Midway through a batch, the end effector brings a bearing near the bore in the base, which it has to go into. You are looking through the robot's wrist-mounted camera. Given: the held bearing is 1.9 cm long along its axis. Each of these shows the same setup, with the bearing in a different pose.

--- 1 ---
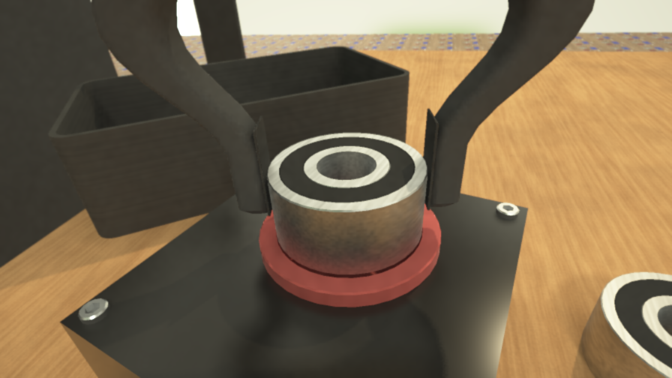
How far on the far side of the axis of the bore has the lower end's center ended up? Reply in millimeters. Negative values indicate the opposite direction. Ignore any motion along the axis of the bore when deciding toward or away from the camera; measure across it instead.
0.0
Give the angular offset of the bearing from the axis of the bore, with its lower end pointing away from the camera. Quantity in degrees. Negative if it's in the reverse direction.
0
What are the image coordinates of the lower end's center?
[348, 222]
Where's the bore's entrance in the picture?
[348, 224]
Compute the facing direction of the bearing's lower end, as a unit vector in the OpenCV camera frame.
[0.05, 0.85, 0.53]

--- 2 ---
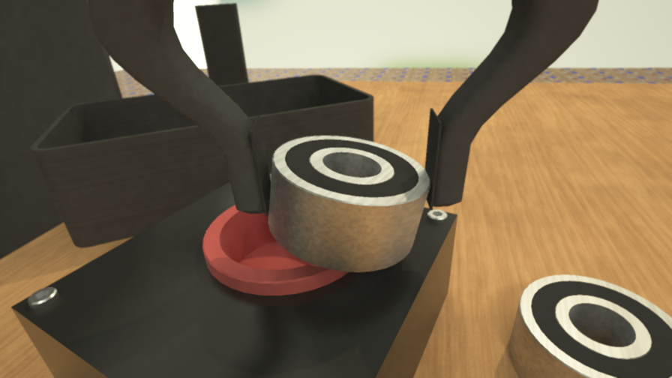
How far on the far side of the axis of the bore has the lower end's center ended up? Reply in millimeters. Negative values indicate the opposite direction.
-10.4
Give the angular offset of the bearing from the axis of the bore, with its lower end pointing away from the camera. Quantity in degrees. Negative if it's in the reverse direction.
1
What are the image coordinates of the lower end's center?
[341, 223]
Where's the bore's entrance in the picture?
[287, 226]
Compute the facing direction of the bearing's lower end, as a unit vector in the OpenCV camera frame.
[-0.14, 0.88, 0.46]

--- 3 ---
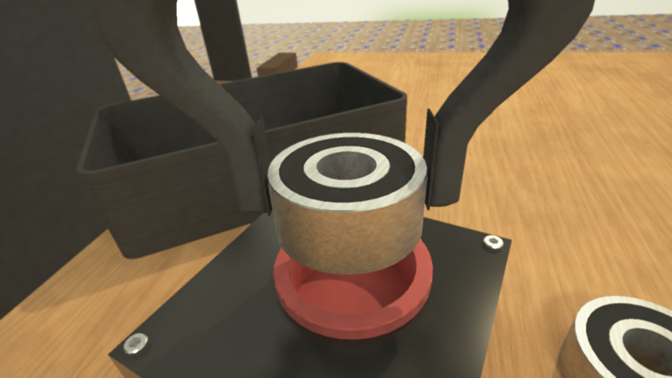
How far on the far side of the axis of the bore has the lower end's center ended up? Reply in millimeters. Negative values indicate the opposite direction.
-4.5
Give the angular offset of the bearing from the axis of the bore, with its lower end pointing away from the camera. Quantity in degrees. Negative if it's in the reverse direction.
-2
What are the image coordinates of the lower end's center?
[348, 222]
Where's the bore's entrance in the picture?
[351, 260]
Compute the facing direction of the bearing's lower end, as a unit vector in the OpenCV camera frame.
[0.05, 0.85, 0.53]

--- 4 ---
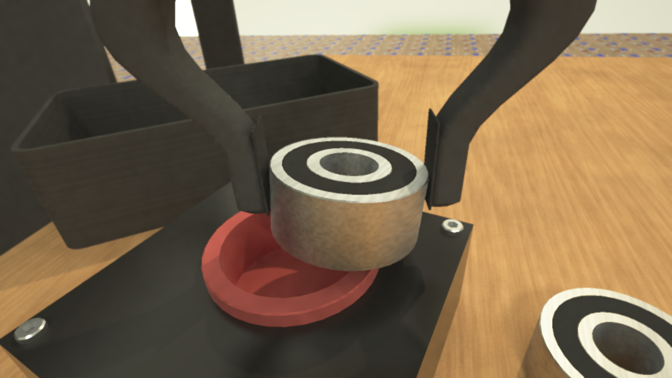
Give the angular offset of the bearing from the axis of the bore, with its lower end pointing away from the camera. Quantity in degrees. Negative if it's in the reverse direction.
-4
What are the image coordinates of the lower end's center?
[344, 223]
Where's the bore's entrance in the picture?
[292, 242]
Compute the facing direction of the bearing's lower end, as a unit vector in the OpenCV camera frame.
[-0.06, 0.89, 0.45]

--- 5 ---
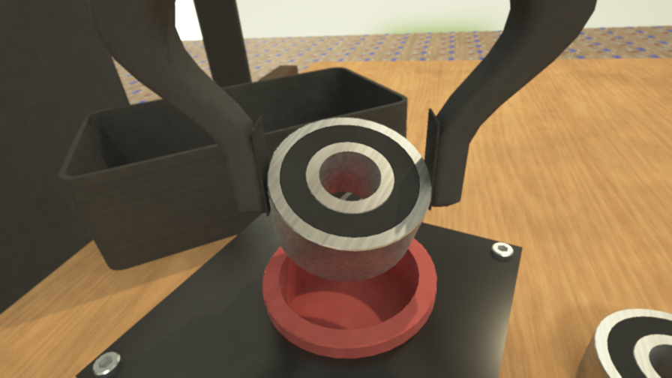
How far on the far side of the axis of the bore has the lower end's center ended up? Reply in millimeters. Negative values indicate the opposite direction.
6.7
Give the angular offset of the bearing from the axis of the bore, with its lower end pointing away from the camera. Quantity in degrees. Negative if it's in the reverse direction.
23
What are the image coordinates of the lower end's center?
[344, 213]
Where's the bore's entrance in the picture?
[348, 270]
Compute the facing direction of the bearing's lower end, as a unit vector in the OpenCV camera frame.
[-0.06, 0.57, 0.82]

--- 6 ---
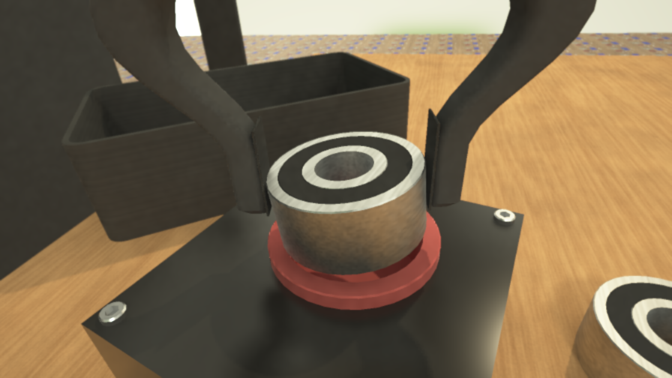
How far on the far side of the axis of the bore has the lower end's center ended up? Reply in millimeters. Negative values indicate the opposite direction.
-3.1
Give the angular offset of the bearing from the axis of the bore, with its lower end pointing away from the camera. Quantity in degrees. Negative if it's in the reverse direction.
0
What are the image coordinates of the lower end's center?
[352, 221]
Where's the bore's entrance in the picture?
[352, 230]
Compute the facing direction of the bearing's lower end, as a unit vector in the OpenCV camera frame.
[0.14, 0.84, 0.53]

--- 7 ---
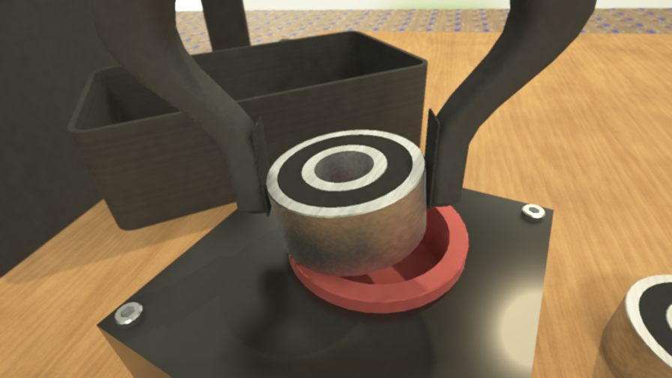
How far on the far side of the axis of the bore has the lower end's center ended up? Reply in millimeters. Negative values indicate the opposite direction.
0.3
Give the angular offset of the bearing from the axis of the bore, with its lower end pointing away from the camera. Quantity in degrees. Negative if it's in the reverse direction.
-1
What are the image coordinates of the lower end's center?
[352, 221]
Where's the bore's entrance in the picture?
[375, 227]
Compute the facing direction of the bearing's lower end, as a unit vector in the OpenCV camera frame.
[0.15, 0.81, 0.56]

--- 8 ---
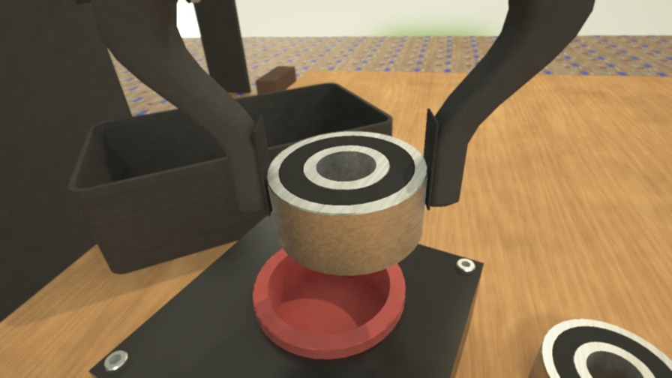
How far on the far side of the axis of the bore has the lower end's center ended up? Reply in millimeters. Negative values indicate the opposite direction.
-5.0
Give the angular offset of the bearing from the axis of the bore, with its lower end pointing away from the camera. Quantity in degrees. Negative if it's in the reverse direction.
2
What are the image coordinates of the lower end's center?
[349, 221]
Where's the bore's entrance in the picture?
[328, 281]
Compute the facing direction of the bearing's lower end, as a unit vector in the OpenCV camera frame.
[0.06, 0.83, 0.56]
